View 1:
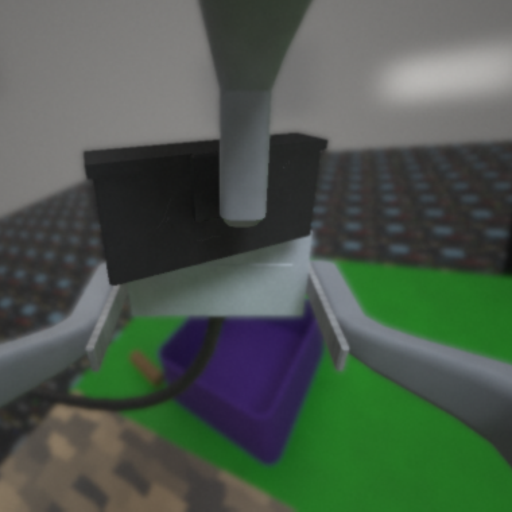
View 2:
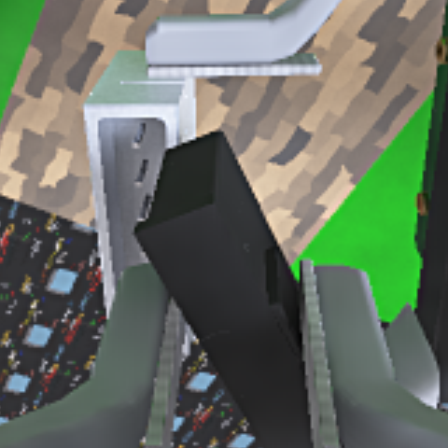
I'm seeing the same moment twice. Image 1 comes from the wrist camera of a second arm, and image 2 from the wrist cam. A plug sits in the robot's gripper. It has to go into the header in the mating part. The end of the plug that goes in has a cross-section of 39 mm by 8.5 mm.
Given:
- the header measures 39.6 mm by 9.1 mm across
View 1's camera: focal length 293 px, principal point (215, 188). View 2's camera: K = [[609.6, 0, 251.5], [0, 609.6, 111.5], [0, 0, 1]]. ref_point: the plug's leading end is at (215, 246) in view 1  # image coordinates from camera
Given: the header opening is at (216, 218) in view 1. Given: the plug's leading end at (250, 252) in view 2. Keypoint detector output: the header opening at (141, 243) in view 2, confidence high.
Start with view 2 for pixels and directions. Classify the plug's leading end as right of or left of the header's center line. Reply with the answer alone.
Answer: Right
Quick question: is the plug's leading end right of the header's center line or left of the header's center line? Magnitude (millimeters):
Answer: Right, 16 mm
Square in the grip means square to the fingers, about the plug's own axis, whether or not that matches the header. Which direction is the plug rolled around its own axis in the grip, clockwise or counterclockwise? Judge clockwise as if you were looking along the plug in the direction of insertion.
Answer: Counterclockwise
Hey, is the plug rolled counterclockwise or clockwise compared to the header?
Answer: Counterclockwise
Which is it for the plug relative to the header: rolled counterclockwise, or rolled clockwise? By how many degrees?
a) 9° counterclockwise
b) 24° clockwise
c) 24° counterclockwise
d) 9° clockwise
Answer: c
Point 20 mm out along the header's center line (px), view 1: (216, 136)
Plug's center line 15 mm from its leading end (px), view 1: (215, 171)
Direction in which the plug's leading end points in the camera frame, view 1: [0.01, 0.94, 0.35]
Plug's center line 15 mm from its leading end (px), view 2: (252, 328)
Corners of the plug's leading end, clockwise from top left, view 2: (162, 150), (221, 126), (326, 339), (275, 356)
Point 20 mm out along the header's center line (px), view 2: (112, 347)
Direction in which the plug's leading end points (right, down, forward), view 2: [-0.01, -0.40, 0.92]
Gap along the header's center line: 2 mm
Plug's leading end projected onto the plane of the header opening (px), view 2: (250, 244)
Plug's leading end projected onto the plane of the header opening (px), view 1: (215, 254)
